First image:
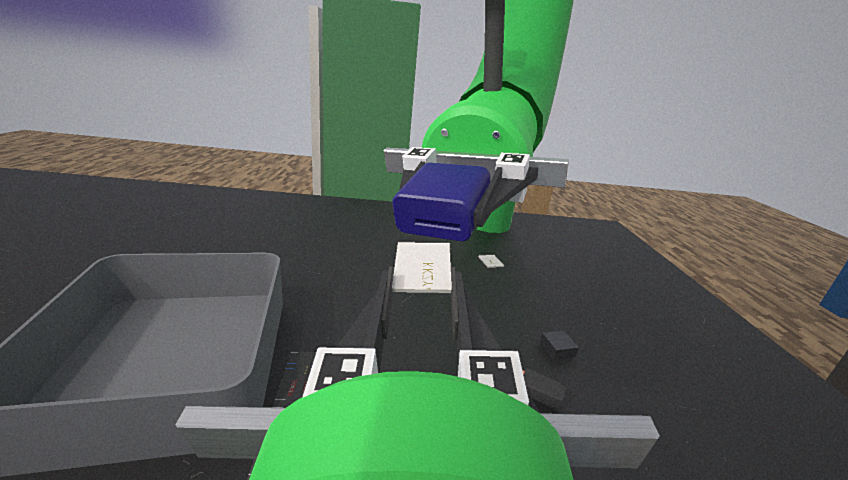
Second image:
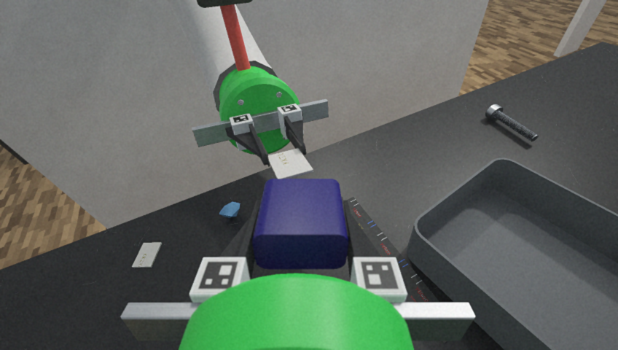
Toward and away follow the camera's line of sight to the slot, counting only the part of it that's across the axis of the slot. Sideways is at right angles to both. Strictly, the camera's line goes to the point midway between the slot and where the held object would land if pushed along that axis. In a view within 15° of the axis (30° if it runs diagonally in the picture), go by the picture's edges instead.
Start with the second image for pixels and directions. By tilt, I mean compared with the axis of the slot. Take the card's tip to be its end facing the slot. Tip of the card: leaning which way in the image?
Right

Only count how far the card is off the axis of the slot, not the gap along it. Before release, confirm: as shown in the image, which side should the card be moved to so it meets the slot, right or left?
Right

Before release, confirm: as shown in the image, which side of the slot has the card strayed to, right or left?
Left

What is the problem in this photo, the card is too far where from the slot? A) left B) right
A

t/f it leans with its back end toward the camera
false

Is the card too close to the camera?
Yes.
